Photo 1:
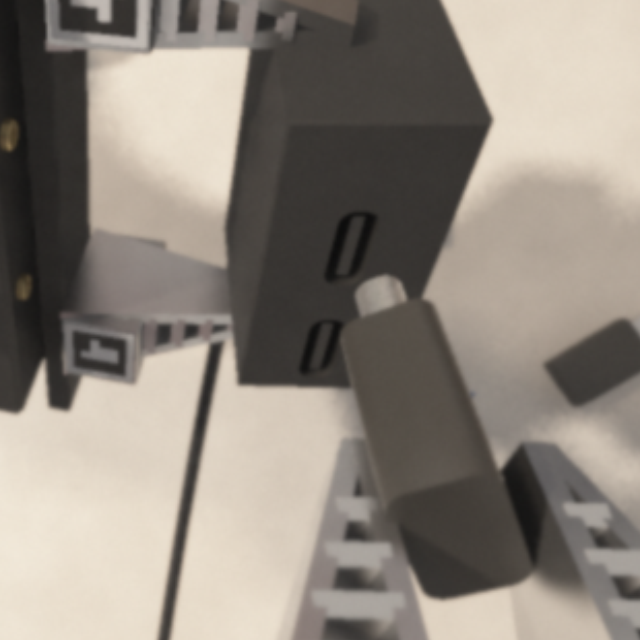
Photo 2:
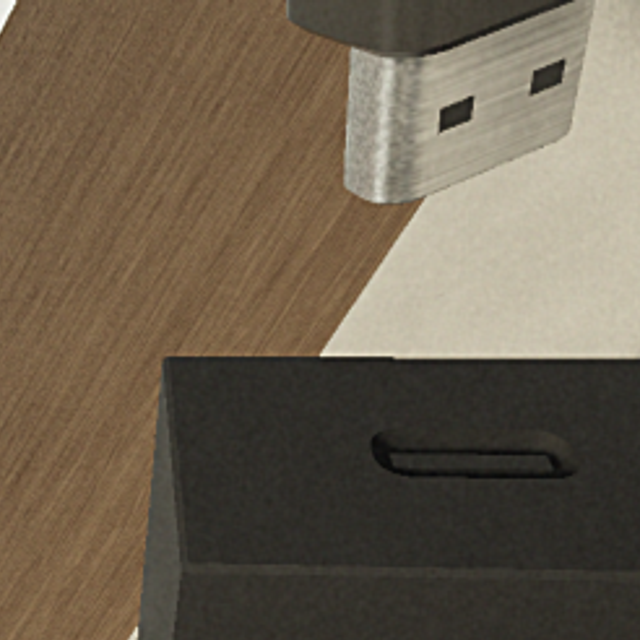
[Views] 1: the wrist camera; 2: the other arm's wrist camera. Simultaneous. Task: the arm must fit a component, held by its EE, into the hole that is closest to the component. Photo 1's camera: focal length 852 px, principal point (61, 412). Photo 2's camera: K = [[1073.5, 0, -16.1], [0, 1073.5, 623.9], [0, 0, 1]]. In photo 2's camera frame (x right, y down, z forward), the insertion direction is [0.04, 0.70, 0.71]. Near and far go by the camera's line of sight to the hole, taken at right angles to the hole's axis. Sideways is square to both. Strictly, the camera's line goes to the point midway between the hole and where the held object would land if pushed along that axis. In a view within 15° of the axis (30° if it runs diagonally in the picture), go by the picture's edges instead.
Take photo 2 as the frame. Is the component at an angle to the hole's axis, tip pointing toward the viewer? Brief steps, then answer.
If it were straight, the component would be seen about 69° from end-on
It's seen about 66° from end-on
Its rear end leans 69 - 66 = 3° toward the viewer, so its tip points away from the viewer
=> No

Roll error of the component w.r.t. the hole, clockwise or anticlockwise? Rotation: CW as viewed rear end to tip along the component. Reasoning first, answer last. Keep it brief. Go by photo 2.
Across its tip, its midline runs from (357, 198) to (551, 118)
Matched to the hole, that would run from (333, 176) to (583, 138)
So it's rolled about 28° anticlockwise
=> Anticlockwise

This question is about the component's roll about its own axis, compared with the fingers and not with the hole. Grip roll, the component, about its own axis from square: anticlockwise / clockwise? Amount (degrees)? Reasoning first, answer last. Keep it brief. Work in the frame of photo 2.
Across its tip, its midline runs from (357, 198) to (551, 118)
Square in the fingers, that would run from (333, 176) to (583, 138)
So it's rolled about 28° anticlockwise
=> Anticlockwise, 28°

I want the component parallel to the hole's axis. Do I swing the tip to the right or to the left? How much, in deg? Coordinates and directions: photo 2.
Left, 7°
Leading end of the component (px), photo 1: (388, 318)
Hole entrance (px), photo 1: (350, 250)
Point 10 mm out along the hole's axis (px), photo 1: (360, 293)
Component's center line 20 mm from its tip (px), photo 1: (420, 419)
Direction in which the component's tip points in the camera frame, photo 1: [0.08, -0.68, 0.73]
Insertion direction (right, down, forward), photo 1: [0.07, -0.78, 0.62]
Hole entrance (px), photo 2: (473, 453)
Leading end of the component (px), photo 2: (456, 157)
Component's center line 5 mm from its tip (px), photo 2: (466, 75)
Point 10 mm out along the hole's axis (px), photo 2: (513, 337)
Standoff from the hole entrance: 22.5 mm
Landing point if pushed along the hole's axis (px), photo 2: (377, 449)
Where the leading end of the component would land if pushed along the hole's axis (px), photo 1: (363, 213)

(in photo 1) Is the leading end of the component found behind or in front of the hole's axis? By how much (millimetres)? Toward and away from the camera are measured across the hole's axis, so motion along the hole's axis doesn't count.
In front, 6.6 mm

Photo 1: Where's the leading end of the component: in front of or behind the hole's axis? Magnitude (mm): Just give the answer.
In front, 6.6 mm

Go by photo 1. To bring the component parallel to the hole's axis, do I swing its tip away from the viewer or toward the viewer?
Toward

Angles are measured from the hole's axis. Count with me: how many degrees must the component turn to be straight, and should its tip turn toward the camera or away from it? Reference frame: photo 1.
8 degrees, toward the camera.
